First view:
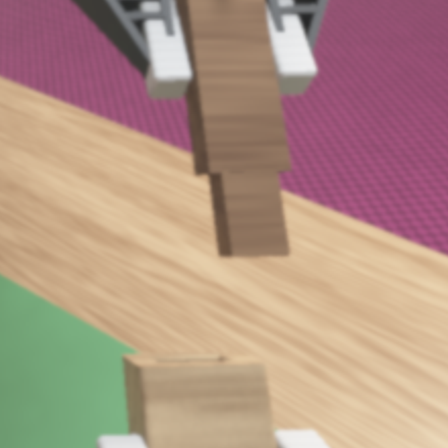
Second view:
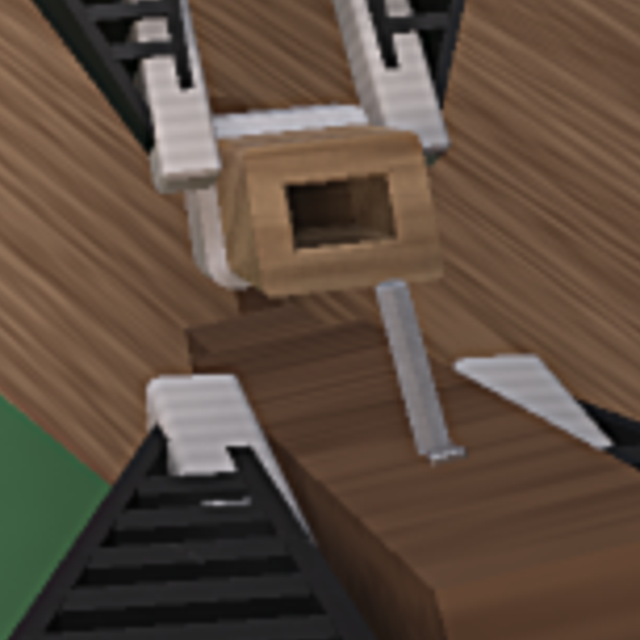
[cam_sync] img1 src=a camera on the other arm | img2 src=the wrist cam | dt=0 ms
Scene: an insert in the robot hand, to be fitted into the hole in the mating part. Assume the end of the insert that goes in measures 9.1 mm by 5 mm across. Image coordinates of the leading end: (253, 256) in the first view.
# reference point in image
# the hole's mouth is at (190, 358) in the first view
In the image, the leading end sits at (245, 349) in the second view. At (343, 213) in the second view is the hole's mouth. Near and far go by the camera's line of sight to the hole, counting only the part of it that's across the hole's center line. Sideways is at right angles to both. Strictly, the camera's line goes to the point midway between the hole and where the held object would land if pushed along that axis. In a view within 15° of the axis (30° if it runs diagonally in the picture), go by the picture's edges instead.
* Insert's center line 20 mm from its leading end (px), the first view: (235, 126)
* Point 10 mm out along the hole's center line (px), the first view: (181, 281)
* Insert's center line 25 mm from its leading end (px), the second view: (339, 424)
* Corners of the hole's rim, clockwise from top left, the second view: (286, 186), (388, 176), (399, 239), (297, 250)
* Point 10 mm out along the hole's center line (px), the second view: (379, 226)
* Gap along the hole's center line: 12.9 mm
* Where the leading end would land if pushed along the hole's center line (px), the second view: (209, 320)
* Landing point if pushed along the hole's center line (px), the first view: (266, 348)
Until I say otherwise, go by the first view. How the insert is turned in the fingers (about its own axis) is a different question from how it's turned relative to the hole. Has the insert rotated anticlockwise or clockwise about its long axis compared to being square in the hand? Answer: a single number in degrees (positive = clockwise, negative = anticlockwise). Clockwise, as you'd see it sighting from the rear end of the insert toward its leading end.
-8
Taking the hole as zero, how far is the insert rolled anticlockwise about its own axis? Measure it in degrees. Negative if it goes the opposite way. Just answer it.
6
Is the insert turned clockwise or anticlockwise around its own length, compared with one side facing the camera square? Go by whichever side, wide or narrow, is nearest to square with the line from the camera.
Anticlockwise
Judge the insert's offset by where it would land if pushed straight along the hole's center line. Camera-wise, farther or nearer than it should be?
Farther
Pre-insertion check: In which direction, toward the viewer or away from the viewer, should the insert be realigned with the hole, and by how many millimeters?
Toward the viewer, 11.3 mm
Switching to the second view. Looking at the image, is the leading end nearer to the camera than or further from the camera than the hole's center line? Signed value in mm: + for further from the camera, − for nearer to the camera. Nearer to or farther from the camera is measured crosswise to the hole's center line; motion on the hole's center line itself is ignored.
-7.4
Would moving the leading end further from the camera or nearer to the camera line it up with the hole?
Further
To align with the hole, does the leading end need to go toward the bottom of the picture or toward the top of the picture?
Up
